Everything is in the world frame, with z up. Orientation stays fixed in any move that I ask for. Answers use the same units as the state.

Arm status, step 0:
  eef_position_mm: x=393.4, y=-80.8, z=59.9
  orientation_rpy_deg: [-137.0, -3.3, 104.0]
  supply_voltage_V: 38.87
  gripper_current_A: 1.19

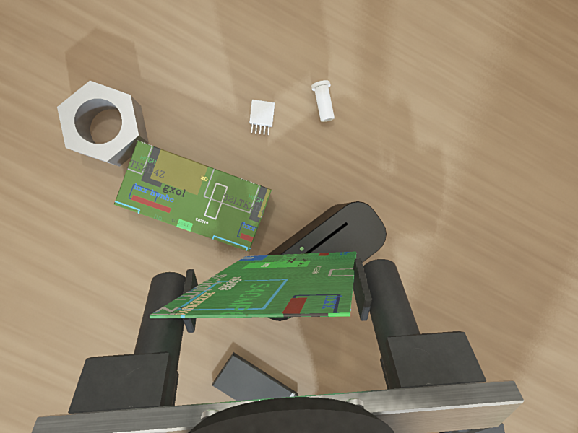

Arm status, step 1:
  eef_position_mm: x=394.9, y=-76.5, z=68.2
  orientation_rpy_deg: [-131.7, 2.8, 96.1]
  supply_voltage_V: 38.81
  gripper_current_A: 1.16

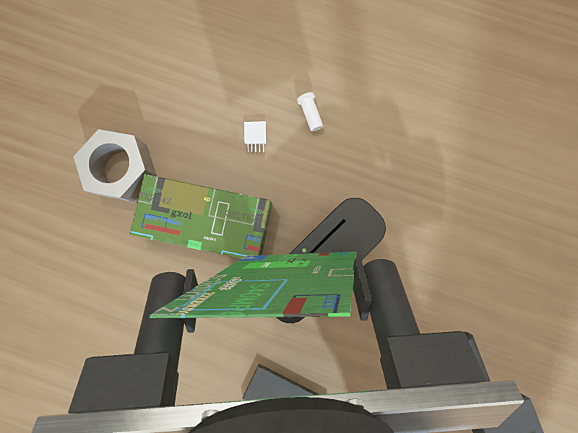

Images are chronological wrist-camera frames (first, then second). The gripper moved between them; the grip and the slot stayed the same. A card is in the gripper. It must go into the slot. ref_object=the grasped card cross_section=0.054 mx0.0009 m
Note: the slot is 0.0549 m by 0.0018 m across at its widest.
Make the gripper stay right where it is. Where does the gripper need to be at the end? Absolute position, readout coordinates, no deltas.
x=394.9, y=-76.5, z=68.2
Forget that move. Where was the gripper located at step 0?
x=393.4, y=-80.8, z=59.9
